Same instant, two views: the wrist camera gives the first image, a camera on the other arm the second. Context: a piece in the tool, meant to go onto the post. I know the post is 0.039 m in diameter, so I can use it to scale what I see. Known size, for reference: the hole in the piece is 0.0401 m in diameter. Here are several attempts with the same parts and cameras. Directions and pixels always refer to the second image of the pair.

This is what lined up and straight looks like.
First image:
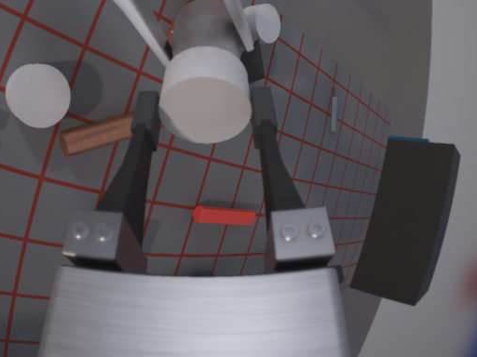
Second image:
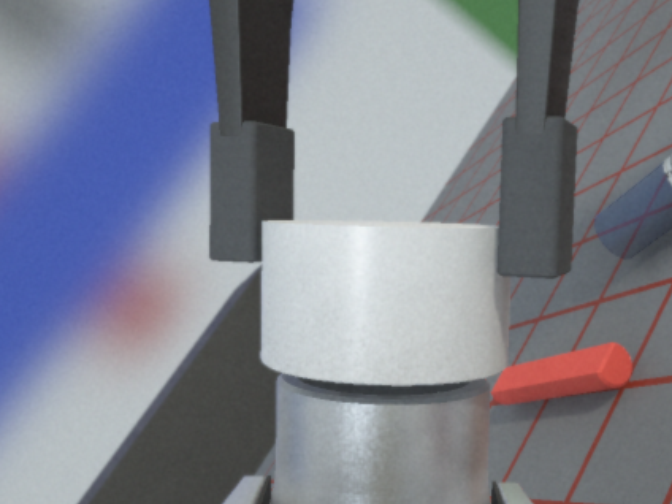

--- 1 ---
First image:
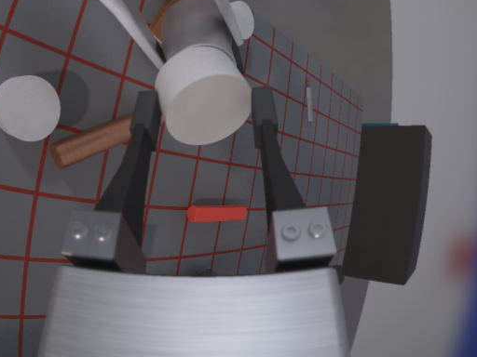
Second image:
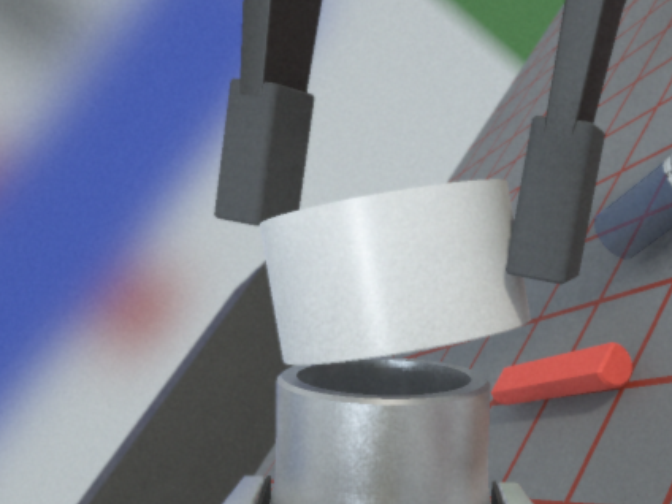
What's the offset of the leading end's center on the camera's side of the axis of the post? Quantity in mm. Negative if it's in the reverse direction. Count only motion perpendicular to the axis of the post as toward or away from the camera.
2
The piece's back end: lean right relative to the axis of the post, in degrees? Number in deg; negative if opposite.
-11
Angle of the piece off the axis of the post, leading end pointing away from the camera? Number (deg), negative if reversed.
-4
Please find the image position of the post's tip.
x=383, y=375

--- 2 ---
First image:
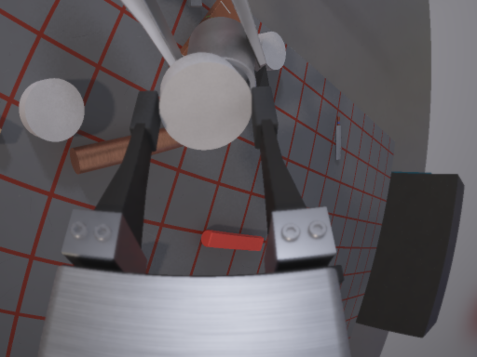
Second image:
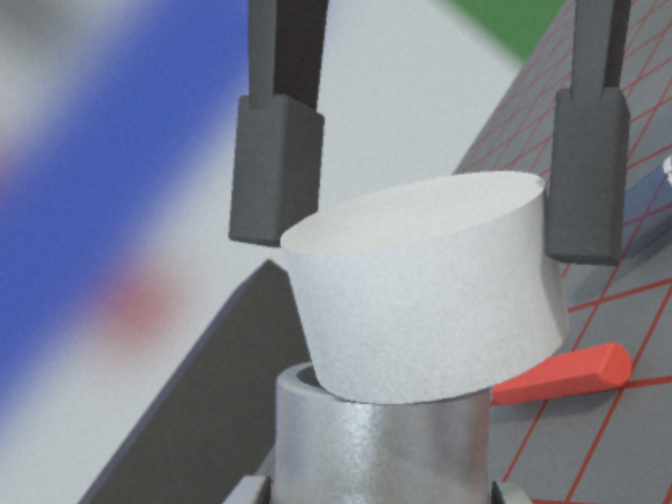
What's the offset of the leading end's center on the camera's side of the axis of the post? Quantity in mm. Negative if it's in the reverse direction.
6
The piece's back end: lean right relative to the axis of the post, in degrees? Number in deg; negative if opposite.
-14
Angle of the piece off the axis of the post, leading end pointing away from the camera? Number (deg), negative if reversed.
13
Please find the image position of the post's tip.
x=383, y=375

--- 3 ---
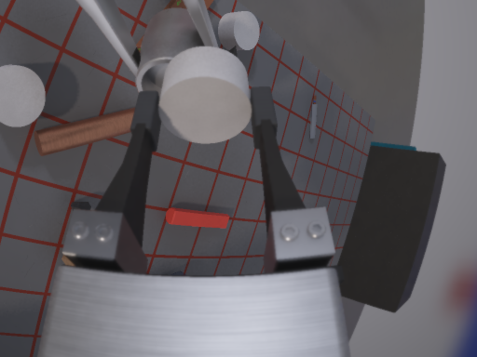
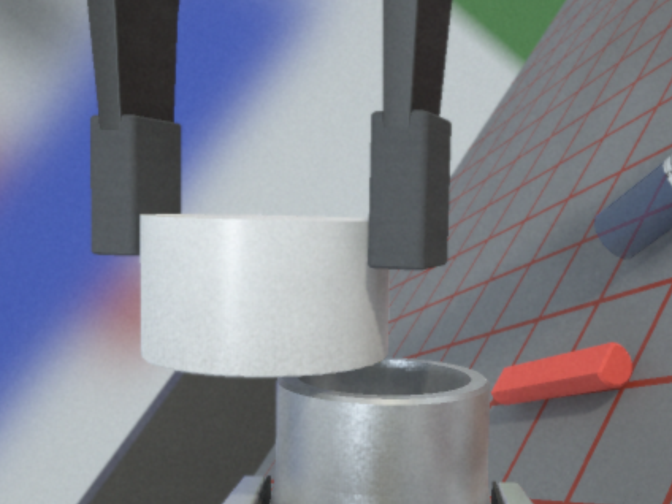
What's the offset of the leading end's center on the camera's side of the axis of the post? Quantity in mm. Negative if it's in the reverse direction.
-3
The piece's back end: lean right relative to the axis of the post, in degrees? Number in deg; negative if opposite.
0
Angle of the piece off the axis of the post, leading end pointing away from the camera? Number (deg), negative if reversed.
0
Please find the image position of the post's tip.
x=383, y=375

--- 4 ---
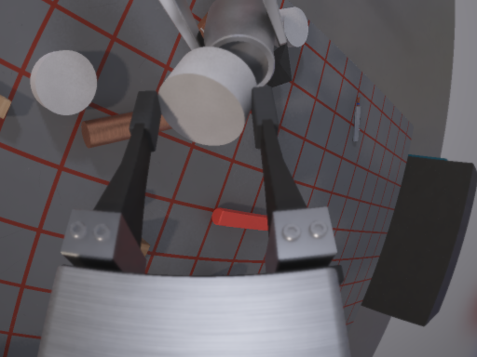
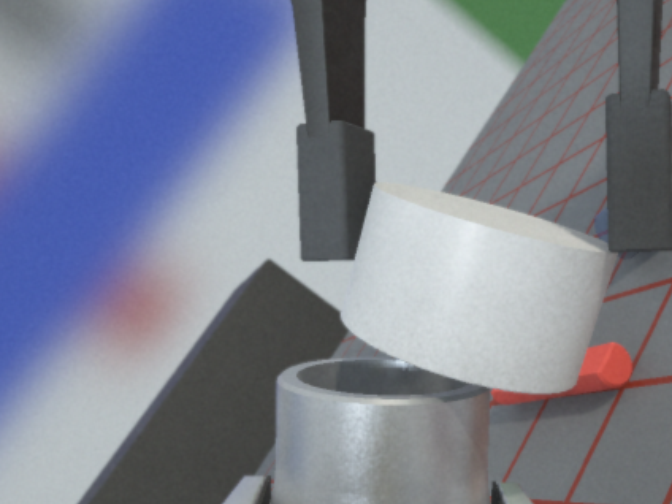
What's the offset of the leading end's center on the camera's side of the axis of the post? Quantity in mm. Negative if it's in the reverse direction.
-2
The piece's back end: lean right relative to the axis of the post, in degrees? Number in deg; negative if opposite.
14
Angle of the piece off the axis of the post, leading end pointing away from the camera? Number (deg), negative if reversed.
6
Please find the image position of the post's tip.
x=383, y=375

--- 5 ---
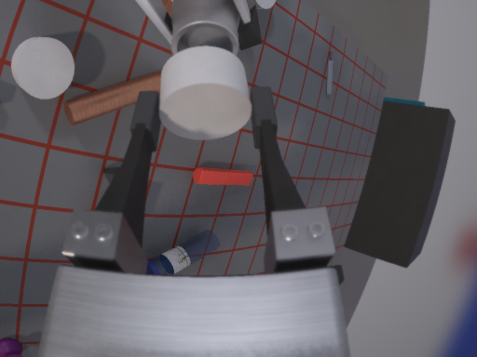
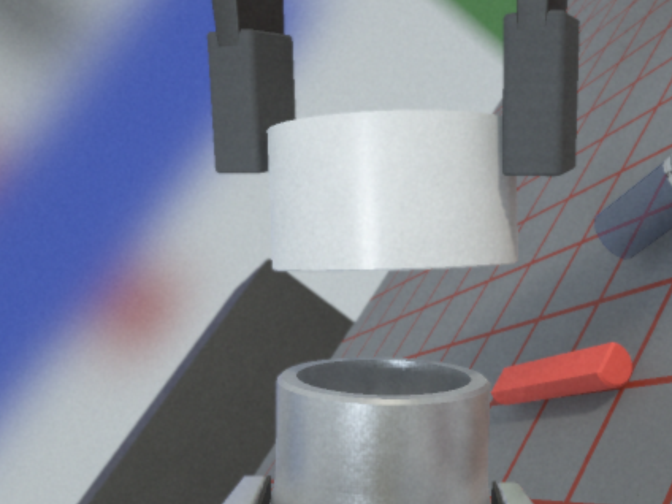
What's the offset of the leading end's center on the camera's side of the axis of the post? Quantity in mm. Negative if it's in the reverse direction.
-2
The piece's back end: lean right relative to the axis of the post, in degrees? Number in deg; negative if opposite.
-3
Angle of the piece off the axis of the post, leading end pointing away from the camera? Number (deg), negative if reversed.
-2
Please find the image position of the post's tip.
x=383, y=375
